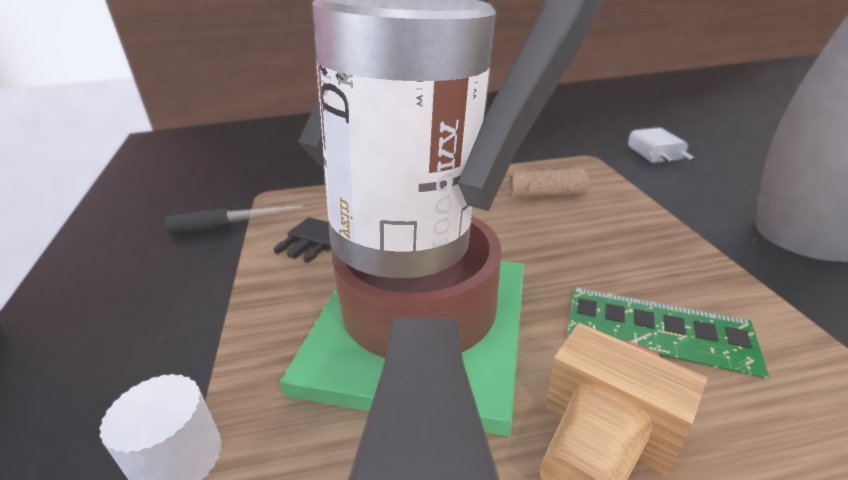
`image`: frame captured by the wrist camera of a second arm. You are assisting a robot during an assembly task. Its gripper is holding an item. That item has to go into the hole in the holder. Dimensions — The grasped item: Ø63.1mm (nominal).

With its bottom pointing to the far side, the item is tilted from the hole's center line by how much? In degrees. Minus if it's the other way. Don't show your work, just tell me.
0

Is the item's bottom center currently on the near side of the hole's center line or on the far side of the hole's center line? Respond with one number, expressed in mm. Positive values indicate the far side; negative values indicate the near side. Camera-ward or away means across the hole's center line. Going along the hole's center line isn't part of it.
-4.3

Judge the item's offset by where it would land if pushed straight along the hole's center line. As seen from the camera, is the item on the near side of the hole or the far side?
near
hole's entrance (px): x=416, y=246
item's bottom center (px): x=399, y=239
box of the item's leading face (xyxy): [334, 209, 463, 278]
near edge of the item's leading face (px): x=401, y=278
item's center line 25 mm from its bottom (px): x=401, y=190
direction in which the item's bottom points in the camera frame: [-0.05, 0.84, 0.54]
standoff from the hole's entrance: 7.0 mm
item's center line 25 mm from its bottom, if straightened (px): x=396, y=191
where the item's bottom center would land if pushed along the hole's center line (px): x=400, y=252
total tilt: 5°
